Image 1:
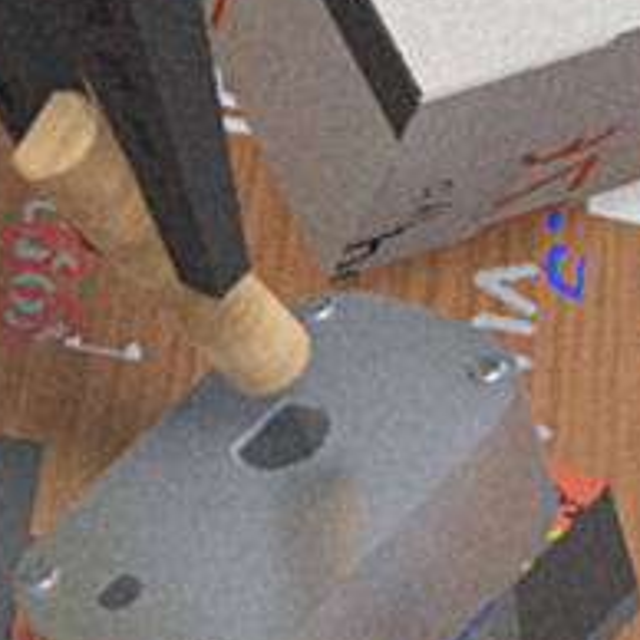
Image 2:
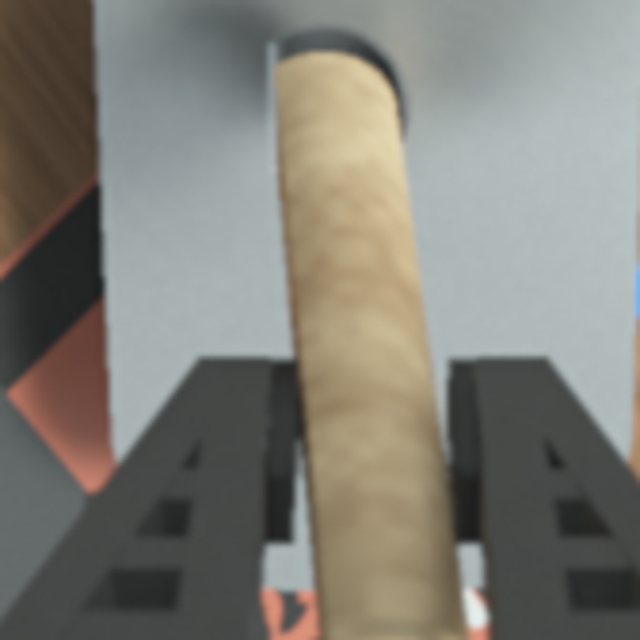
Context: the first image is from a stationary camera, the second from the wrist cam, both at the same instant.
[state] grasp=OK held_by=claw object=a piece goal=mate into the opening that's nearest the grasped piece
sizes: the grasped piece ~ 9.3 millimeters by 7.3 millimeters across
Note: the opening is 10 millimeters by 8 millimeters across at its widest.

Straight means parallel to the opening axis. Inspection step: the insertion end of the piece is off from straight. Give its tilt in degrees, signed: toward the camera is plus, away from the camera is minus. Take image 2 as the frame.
19.9°

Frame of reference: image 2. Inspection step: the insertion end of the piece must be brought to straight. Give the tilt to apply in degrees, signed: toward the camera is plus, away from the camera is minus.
-19.9°

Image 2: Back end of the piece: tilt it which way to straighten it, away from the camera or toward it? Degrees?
Toward the camera, 19.9°

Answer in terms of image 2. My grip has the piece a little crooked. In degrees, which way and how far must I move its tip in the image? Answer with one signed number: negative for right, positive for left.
-5.8°

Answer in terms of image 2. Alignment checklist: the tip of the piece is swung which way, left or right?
left

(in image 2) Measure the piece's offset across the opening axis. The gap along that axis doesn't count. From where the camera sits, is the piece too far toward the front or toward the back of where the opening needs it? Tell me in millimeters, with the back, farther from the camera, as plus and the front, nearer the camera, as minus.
-2.4 mm

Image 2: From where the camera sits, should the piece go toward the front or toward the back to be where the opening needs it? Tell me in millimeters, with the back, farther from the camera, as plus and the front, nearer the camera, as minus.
+2.4 mm
